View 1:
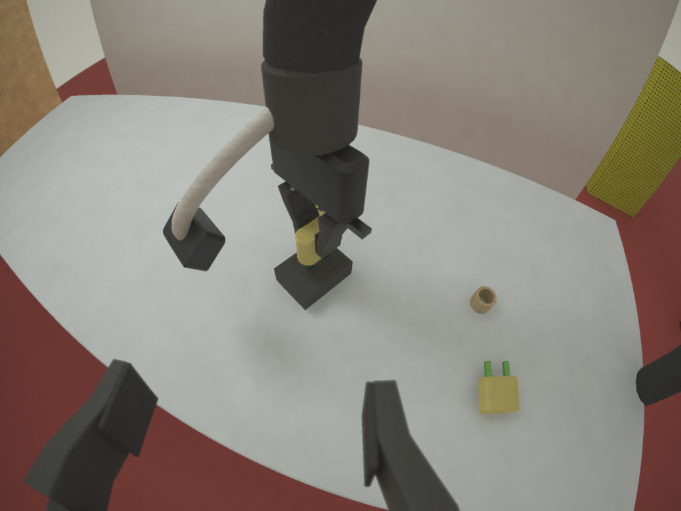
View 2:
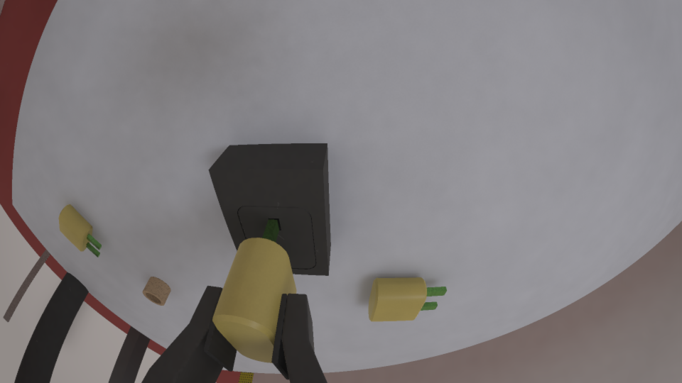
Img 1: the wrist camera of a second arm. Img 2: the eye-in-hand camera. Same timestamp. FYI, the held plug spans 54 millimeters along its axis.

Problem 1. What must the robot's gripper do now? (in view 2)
It's lined up and straight, so guide it straight in.

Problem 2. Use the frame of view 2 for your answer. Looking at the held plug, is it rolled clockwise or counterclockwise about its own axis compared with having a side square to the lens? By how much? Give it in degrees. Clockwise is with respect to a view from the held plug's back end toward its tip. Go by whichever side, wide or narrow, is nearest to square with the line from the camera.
20.0 degrees counterclockwise

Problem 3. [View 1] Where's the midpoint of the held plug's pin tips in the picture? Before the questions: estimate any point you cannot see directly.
x=317, y=261

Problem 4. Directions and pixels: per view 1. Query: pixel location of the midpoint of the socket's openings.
x=317, y=261

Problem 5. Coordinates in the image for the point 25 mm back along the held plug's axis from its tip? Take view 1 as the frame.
x=317, y=246

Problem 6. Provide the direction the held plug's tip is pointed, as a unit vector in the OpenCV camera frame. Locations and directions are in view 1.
[-0.04, 0.58, 0.81]

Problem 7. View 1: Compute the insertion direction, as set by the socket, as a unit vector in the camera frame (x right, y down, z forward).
[-0.05, 0.58, 0.82]

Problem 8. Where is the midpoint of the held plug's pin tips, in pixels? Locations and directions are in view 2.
x=278, y=240

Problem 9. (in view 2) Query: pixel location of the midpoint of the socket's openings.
x=278, y=241

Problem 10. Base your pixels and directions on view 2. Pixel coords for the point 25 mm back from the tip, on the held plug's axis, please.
x=266, y=283

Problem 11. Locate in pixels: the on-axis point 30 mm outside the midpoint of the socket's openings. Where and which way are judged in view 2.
x=264, y=293

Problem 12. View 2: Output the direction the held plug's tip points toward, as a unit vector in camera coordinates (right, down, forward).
[0.02, -0.58, 0.81]

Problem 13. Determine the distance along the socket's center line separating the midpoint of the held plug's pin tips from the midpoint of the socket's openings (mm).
0

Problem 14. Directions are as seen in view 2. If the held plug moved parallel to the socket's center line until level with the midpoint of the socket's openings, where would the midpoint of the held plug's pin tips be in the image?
x=278, y=240

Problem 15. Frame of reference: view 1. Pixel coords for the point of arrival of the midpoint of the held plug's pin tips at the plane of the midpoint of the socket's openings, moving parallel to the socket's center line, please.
x=317, y=261

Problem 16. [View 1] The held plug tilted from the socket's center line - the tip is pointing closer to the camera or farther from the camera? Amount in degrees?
0.1 degrees closer
